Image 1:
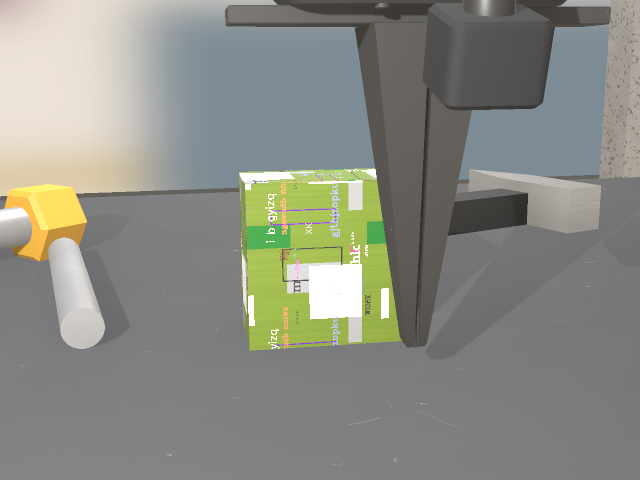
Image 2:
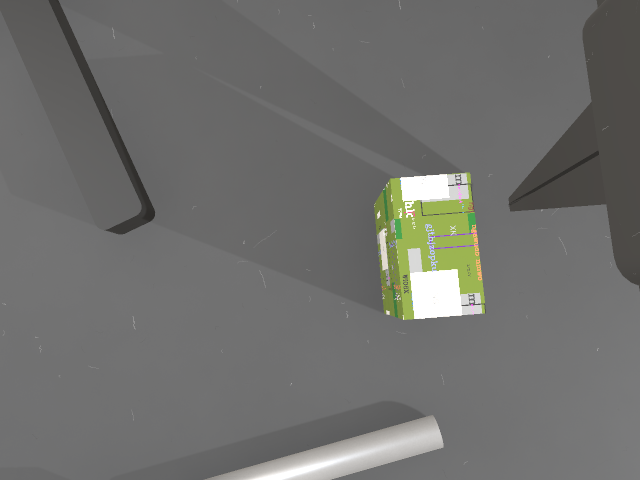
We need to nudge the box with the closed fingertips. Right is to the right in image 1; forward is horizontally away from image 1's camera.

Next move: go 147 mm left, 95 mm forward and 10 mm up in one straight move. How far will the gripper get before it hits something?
About 51 mm
